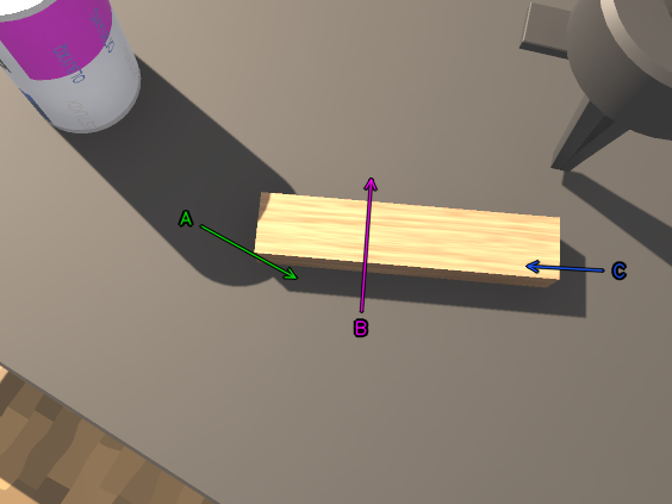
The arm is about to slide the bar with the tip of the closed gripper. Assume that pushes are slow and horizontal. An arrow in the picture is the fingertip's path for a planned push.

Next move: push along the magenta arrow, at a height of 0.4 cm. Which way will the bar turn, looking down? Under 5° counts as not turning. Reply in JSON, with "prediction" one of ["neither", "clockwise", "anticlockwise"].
{"prediction": "clockwise"}

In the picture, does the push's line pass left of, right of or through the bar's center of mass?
Left of it

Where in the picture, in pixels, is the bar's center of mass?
(405, 240)

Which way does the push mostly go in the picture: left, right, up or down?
up

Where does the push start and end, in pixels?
From (361, 311) to (371, 179)
